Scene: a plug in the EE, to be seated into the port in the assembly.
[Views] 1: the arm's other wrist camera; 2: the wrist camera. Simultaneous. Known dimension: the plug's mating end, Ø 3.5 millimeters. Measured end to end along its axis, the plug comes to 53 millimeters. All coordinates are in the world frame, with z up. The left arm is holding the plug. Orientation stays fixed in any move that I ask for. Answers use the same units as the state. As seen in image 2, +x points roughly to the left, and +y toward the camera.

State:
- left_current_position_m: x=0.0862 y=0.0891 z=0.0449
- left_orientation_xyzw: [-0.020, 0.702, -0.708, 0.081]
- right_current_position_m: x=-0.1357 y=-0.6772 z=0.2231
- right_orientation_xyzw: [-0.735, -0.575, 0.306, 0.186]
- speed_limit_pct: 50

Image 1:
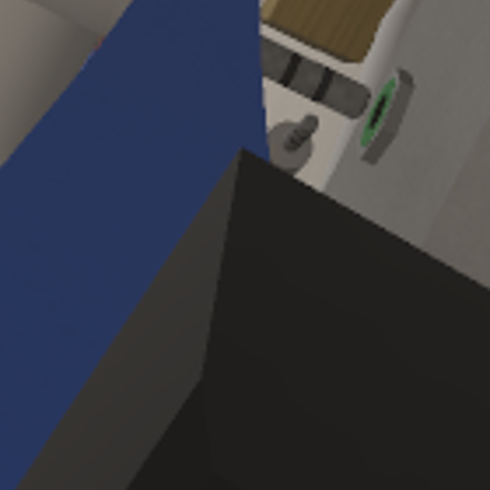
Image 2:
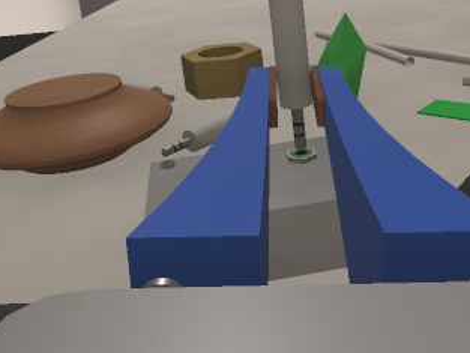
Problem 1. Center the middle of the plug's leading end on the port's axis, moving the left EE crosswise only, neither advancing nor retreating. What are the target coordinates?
x=0.0862 y=0.0891 z=0.0449
